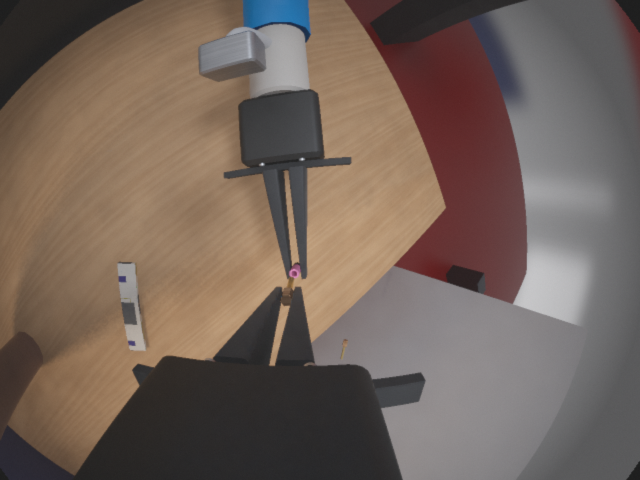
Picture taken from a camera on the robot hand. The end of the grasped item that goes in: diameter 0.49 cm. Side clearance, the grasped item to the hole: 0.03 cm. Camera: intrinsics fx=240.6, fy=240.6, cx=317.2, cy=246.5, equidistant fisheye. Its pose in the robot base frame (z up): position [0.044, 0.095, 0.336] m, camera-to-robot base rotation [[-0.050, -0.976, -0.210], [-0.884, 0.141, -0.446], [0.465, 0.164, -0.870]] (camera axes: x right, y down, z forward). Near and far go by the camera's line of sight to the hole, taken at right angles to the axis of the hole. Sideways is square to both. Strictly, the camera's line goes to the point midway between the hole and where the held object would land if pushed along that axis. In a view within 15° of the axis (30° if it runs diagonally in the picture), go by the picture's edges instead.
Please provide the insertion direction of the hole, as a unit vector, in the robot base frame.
[0.00, -0.51, -0.86]
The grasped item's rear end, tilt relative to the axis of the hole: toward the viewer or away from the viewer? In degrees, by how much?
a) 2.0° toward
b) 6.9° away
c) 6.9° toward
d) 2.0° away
a
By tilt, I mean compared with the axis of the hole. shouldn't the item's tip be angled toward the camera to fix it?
yes
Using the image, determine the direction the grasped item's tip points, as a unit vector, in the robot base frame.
[0.00, -0.44, -0.90]
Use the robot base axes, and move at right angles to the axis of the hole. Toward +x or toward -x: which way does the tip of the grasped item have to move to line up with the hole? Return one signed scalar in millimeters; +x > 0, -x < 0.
0.9
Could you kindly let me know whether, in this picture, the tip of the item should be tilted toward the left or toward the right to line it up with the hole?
The tip should be tilted toward the right.
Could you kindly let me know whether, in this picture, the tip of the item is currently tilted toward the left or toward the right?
The tip is tilted toward the left.
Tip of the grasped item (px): [291, 279]
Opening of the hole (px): [294, 273]
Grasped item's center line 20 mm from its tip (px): [289, 287]
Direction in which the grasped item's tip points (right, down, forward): [-0.03, -0.21, 0.98]
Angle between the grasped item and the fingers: 0.0°
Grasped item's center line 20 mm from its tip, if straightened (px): [287, 287]
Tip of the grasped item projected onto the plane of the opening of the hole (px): [293, 274]
